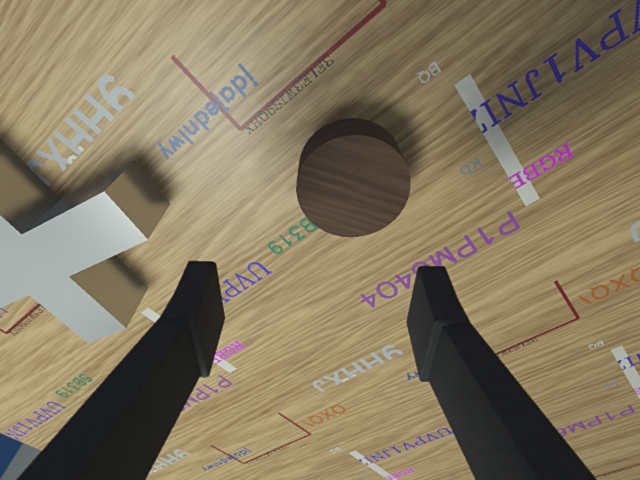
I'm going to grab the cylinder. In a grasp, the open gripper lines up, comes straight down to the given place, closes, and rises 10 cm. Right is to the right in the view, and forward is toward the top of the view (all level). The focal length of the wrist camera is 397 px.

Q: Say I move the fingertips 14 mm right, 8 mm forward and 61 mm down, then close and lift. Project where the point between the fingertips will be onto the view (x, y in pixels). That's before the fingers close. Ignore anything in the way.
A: [349, 185]

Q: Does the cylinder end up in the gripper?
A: Yes
